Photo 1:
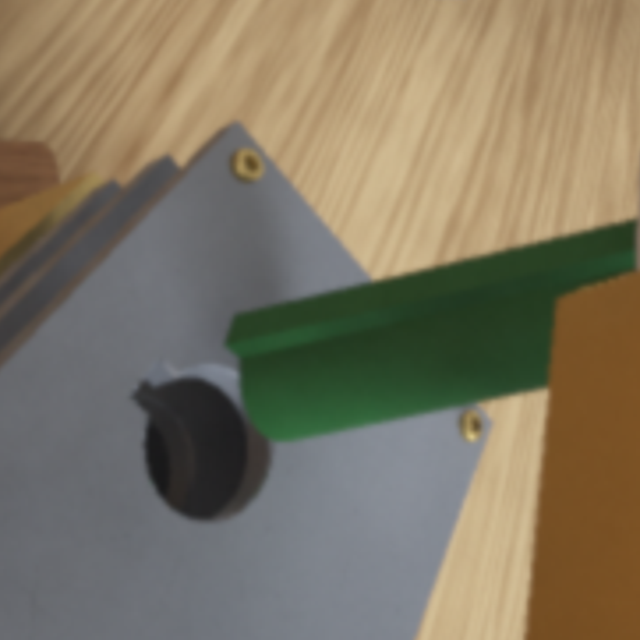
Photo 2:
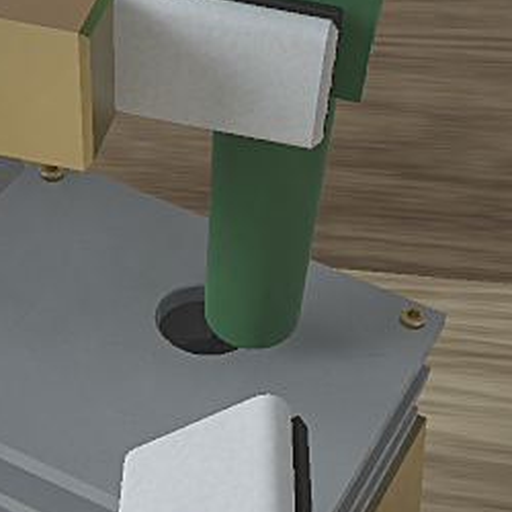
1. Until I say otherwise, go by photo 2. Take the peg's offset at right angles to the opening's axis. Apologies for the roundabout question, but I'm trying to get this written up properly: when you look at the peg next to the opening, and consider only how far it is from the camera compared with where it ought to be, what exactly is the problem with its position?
It's too close to the camera
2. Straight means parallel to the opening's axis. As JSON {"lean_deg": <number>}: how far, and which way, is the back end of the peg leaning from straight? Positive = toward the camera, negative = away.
{"lean_deg": 10}
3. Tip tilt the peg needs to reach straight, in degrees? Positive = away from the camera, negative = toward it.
-10°
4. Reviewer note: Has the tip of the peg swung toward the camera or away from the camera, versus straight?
The tip has swung 10° away from the camera.
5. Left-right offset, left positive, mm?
-8 mm
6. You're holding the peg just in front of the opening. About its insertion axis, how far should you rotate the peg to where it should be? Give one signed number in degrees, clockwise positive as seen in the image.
+16°
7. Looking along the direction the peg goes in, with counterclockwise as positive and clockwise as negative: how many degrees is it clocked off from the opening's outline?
16°
